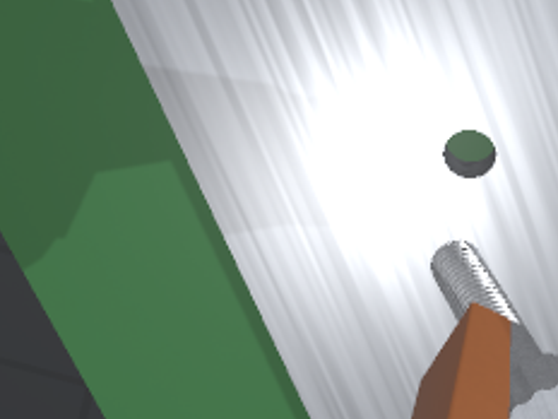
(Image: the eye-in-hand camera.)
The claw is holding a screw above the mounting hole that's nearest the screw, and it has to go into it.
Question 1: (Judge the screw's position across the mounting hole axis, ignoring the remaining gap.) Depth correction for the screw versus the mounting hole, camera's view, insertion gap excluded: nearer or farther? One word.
nearer

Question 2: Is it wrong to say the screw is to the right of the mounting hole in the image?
Yes

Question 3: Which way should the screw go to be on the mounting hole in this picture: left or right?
right

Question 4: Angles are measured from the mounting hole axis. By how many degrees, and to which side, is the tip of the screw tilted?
19° to the left
